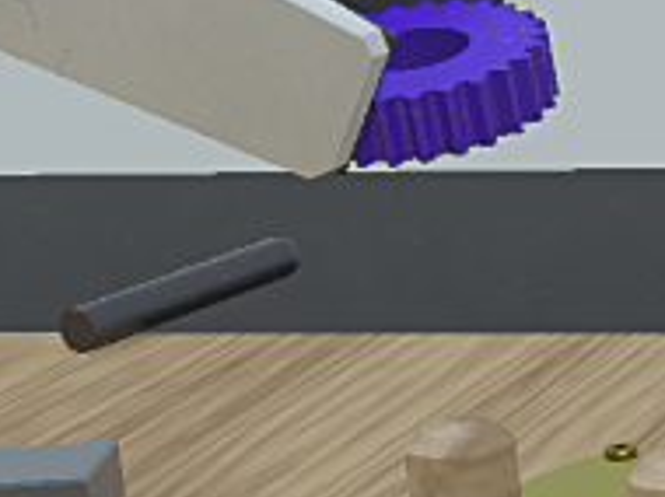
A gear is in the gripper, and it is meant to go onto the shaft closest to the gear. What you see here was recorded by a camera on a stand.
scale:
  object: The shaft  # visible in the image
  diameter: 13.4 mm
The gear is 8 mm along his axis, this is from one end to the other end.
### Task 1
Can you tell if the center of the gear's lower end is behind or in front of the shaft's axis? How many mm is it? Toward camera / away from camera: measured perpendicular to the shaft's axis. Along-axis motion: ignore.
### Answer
3.3 mm in front

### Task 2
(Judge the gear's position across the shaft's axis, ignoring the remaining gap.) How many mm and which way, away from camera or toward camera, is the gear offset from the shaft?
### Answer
3.3 mm toward the camera.

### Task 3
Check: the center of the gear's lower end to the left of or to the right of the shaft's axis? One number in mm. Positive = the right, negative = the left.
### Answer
+0.2

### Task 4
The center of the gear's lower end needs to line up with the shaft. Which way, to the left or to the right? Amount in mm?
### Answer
0.2 mm left

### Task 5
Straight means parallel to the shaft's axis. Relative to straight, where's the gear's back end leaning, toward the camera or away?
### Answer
It's leaning toward the camera.

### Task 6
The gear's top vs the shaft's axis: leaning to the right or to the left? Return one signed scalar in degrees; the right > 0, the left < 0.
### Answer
-5
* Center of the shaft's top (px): (458, 426)
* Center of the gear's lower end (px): (425, 112)
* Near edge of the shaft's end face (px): (459, 436)
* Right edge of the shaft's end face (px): (497, 422)
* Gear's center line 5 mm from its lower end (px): (416, 72)
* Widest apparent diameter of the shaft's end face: 78 px
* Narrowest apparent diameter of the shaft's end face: 20 px
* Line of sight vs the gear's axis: 69°
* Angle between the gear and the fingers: 62°

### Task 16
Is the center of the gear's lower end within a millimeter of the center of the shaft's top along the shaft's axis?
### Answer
No
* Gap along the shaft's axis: 38.7 mm
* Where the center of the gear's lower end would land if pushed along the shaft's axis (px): (460, 433)
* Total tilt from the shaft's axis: 13°
